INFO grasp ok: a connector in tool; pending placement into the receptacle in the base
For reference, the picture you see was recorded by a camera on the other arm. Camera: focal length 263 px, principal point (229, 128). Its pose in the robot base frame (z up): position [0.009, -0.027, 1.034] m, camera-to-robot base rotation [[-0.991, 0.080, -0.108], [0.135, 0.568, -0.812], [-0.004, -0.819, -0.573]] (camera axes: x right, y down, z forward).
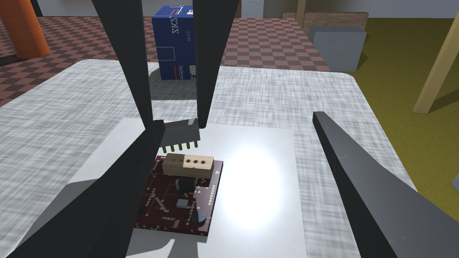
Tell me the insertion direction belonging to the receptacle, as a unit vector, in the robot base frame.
[0.00, 0.00, -1.00]

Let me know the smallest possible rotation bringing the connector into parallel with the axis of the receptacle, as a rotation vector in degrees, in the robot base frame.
[6, -2, 0]

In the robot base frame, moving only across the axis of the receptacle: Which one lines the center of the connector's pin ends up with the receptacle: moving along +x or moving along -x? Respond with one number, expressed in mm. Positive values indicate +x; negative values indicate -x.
-3.8

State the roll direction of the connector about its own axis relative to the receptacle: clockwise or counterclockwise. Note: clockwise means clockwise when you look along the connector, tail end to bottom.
Counterclockwise

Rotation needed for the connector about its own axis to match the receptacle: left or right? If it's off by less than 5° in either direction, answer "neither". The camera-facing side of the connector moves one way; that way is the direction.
Left

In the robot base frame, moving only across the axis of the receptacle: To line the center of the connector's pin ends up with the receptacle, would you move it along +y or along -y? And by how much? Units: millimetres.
+y, 0.5 mm

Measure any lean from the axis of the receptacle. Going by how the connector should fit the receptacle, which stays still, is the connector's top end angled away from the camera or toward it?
The top end is angled 6 degrees toward the camera.

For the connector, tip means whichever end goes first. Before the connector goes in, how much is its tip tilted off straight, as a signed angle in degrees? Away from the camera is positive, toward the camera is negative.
+6°

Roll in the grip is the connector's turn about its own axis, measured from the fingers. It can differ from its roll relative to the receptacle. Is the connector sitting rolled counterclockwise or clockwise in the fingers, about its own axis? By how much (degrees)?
0°

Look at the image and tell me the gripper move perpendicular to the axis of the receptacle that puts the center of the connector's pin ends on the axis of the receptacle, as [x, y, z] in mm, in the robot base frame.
[-3.8, 0.5, 0.0]

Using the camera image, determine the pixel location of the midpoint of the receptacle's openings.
(188, 160)

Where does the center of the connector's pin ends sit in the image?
(180, 149)

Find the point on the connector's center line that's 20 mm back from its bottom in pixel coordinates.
(176, 126)

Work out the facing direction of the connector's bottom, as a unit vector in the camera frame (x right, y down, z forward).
[0.02, 0.75, 0.66]

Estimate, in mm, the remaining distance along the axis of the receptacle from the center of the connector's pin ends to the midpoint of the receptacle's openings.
10.1 mm

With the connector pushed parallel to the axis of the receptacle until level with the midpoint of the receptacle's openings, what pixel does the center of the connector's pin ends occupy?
(182, 160)

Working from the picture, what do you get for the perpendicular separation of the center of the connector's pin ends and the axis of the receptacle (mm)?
3.9 mm
